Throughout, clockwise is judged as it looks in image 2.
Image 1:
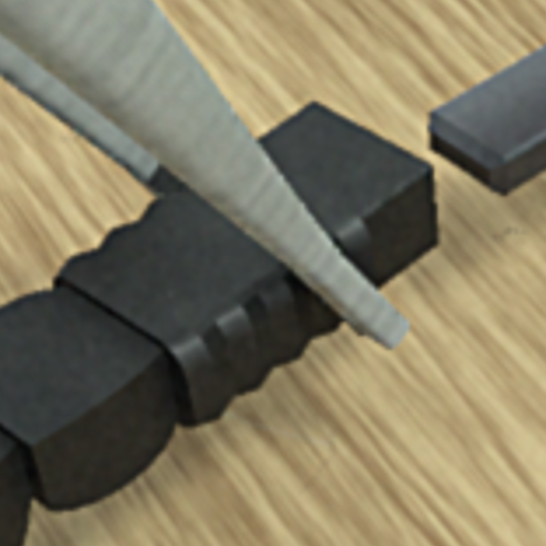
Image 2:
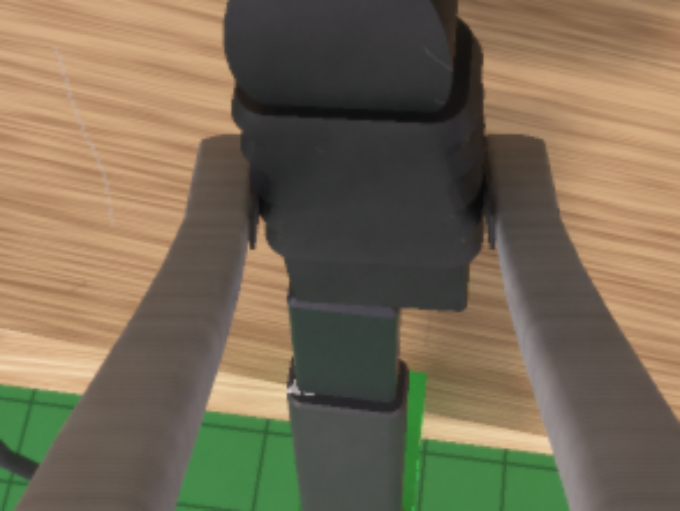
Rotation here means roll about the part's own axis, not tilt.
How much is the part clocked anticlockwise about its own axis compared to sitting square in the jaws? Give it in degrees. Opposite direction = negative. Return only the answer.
-6
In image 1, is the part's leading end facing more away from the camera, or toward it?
away
